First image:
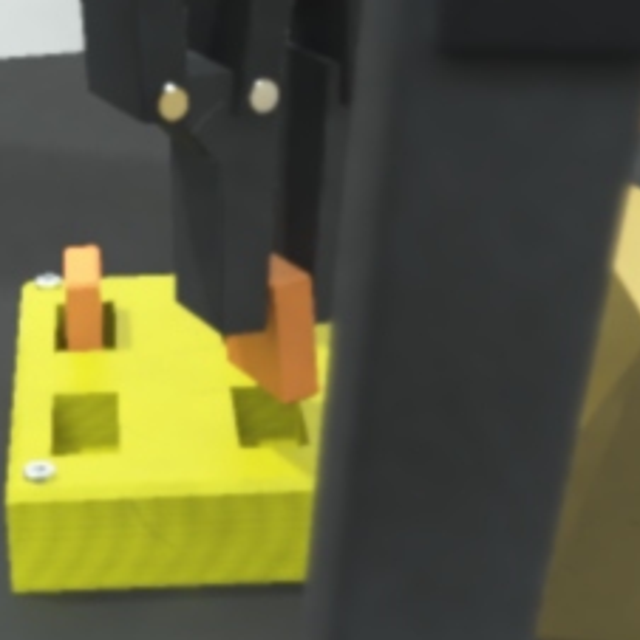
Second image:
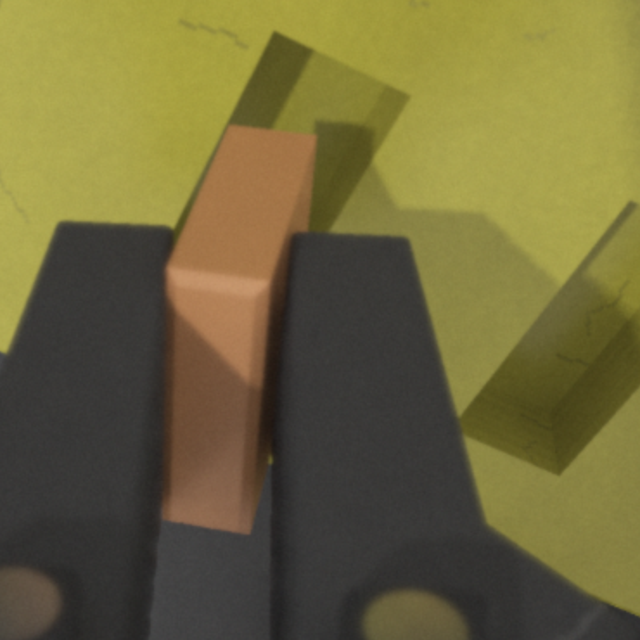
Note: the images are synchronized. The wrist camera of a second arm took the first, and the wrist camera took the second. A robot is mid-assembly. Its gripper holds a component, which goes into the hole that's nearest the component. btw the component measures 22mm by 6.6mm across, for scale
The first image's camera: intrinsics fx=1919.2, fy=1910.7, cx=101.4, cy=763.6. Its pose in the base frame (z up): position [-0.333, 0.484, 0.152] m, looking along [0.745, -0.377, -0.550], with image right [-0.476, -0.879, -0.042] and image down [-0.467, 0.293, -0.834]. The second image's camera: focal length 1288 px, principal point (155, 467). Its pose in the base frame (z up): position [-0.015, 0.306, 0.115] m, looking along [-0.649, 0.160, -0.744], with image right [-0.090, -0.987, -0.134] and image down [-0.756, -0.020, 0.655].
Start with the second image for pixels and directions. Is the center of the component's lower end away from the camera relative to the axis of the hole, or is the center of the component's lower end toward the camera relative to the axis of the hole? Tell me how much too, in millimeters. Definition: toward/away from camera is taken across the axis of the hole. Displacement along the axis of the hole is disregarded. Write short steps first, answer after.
The second image: leading end at (264, 251), hole at (265, 203)
The first image: leading end at (272, 380), hole at (268, 415)
Let g be the gap along the axis, d the offset away from the second image's camera, and s the offset to the right in the second image
s ≈ 0.5 mm
In the second image it looks 3.8 mm out along the axis: 0.5 g + 0.87 d = 3.8
In the first image it looks 5.8 mm out along the axis: 0.92 g - 0.36 d + 0.16 s = 5.8
Solving: g = 6.5 mm, d = 0.6 mm
So: Away, 0.6 mm
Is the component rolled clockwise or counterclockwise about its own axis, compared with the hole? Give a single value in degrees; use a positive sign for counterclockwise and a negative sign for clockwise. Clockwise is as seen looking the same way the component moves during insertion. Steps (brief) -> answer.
Across its leading end, its midline runs from (234, 247) to (296, 256)
Matched to the hole, that would run from (237, 237) to (292, 266)
So it's rolled about 22° counterclockwise
So: 22
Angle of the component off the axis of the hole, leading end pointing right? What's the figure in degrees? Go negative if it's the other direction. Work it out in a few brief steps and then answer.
Leading end at (264, 251)
20 mm back along its center line: (215, 400)
If it were straight, that would be at (244, 405)
The difference has a component of 29.8 px left
At about 14.48 px/mm, that's 29.8 / 14.48 = 2.1 mm
Its back end leans asin(2.1 / 20) = 6° that way, so its leading end points right
So: 6
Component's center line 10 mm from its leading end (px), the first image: (267, 326)
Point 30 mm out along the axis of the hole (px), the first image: (269, 246)
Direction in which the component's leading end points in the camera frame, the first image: [0.14, 0.81, 0.57]
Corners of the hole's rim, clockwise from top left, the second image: (273, 30), (411, 95), (259, 347), (139, 295)
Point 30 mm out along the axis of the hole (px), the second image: (234, 428)
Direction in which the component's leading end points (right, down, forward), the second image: [0.23, -0.64, 0.74]
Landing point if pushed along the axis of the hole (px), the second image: (270, 210)
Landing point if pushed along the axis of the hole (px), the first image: (272, 416)
